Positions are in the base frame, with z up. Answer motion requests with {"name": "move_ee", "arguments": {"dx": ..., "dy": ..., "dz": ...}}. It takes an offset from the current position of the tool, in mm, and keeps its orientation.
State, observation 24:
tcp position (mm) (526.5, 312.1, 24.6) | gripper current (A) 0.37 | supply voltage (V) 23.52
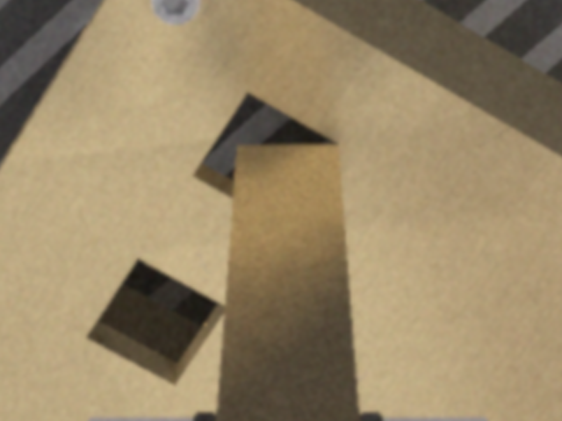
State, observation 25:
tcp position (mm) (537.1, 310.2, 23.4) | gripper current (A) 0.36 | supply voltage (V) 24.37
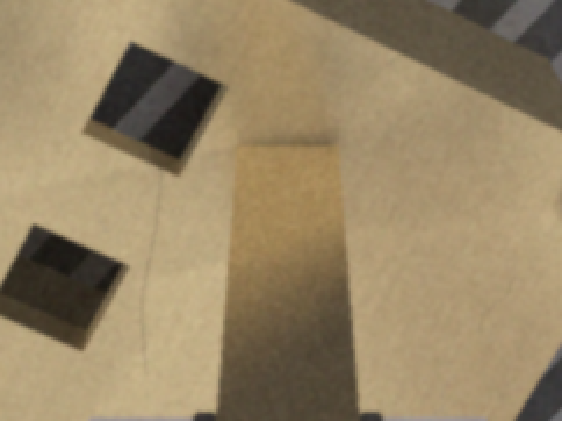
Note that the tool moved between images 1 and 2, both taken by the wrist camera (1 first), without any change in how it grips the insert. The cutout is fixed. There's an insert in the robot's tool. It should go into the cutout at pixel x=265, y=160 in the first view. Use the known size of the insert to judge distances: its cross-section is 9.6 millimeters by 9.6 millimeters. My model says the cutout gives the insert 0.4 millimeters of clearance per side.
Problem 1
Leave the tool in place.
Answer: {"name": "move_ee", "arguments": {"dx": 0.0, "dy": 0.0, "dz": 0.0}}
